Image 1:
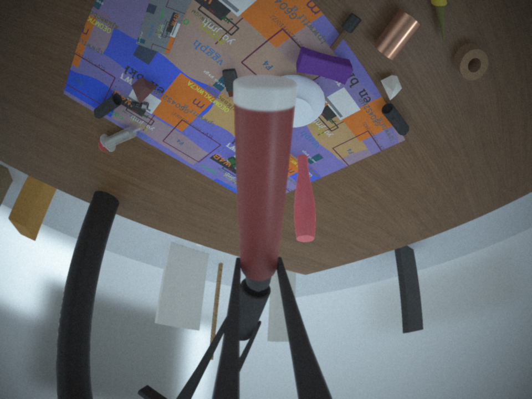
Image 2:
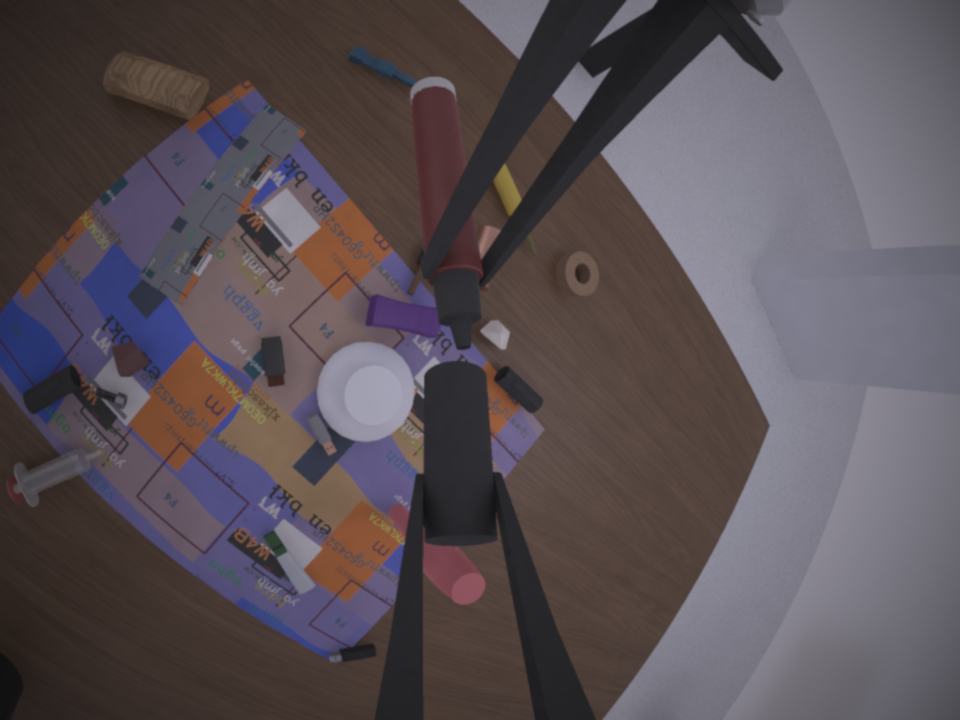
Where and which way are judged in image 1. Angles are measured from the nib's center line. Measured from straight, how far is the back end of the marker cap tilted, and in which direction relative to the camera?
14.1°, toward the camera
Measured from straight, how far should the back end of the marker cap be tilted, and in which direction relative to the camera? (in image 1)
14.1°, away from the camera
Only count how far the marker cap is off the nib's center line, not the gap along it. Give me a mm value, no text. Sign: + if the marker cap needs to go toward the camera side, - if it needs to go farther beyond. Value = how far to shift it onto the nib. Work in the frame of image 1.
5.6
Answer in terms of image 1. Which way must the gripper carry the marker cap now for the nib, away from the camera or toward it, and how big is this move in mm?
Toward the camera, 5.6 mm.
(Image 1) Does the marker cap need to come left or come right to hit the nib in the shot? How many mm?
Right, 1.4 mm
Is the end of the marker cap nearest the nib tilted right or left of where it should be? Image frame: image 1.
right
